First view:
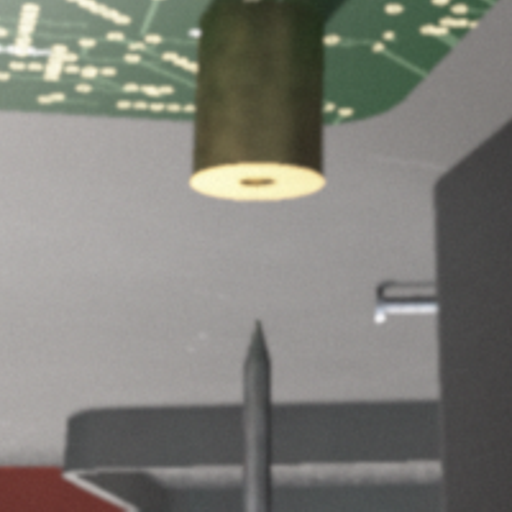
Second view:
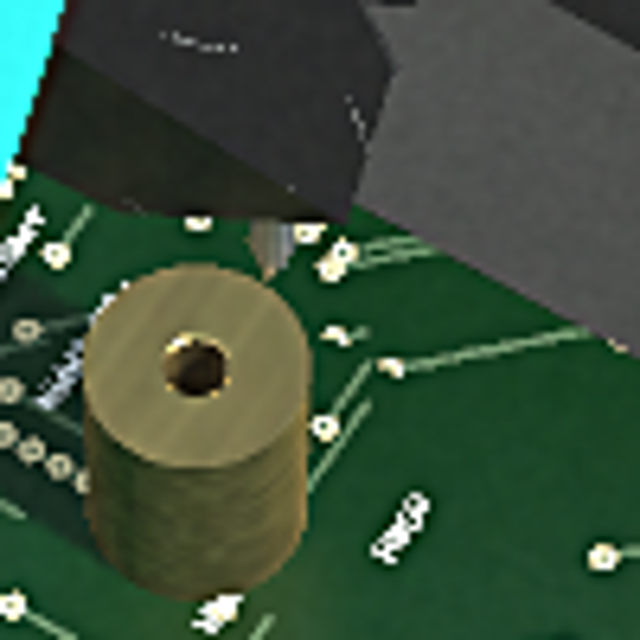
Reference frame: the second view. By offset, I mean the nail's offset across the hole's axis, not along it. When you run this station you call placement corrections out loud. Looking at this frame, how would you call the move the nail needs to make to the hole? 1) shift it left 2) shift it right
1
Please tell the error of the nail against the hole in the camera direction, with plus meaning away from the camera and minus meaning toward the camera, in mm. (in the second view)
-0.9 mm
